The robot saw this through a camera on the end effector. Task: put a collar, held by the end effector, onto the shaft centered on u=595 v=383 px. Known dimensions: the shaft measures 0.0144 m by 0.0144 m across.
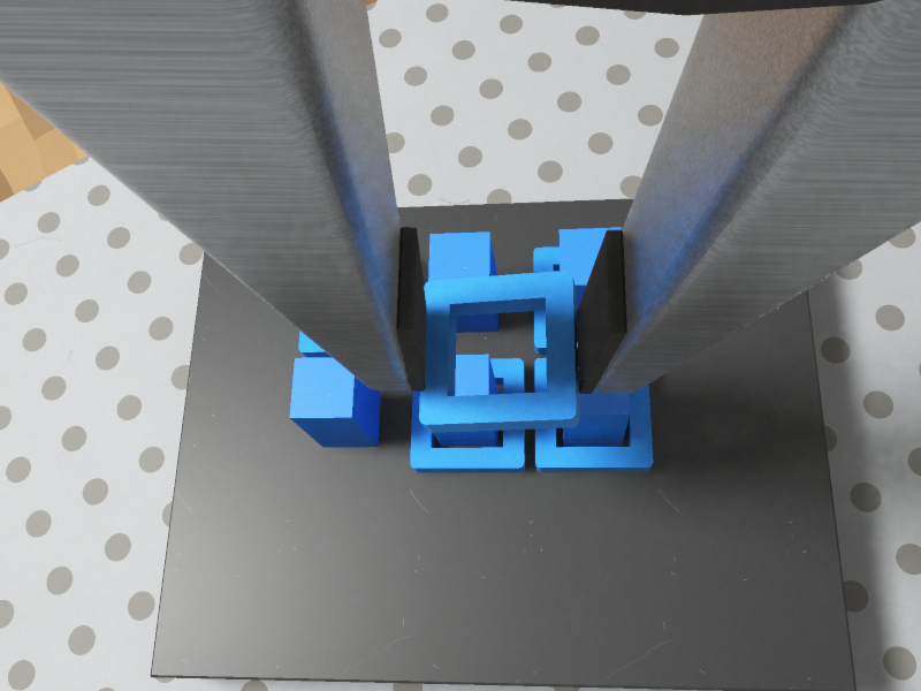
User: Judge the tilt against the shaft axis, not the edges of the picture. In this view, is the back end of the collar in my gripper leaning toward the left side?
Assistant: Yes
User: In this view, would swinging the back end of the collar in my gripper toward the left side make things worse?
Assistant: Yes
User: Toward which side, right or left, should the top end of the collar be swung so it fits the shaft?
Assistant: right
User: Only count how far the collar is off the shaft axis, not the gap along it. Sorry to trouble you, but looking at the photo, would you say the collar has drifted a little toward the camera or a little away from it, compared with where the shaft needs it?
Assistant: toward
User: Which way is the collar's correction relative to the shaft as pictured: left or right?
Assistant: Right
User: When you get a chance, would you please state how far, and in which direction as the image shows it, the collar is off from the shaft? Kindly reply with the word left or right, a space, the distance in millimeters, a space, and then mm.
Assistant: left 18.3 mm
